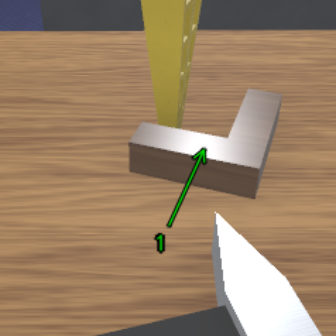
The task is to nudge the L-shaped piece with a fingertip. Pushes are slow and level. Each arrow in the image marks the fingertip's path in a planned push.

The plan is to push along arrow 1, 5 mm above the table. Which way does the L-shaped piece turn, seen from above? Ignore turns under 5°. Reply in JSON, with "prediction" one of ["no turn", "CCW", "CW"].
{"prediction": "CW"}
